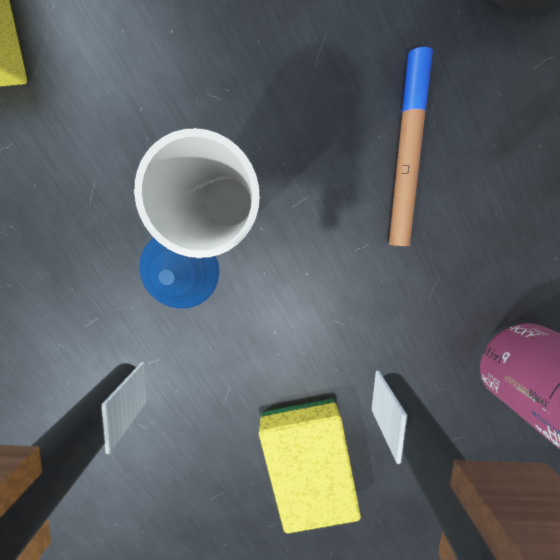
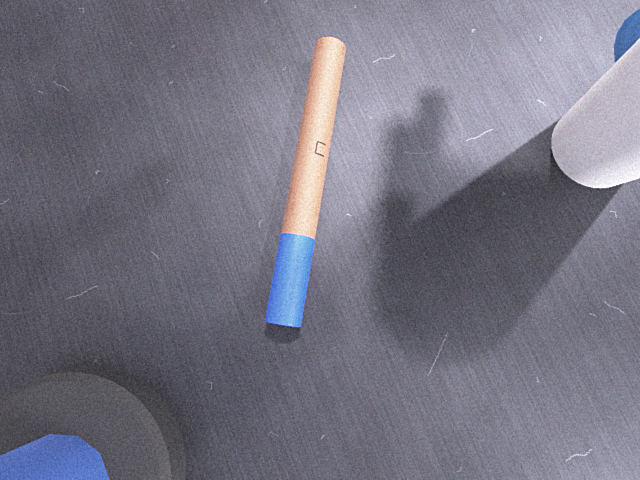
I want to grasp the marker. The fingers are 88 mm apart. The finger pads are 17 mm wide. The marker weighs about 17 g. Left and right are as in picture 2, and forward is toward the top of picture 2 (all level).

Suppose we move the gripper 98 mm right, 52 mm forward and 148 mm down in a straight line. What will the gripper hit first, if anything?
Nothing
